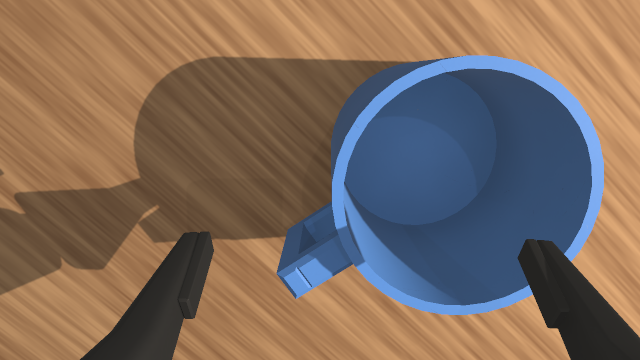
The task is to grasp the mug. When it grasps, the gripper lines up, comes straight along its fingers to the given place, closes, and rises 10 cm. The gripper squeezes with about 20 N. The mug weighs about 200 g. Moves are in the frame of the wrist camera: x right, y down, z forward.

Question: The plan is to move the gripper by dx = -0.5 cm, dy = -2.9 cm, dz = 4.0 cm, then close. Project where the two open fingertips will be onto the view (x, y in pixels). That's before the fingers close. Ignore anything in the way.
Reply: (228, 138) and (452, 143)

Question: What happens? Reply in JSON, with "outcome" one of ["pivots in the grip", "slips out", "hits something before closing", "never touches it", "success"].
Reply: {"outcome": "success"}
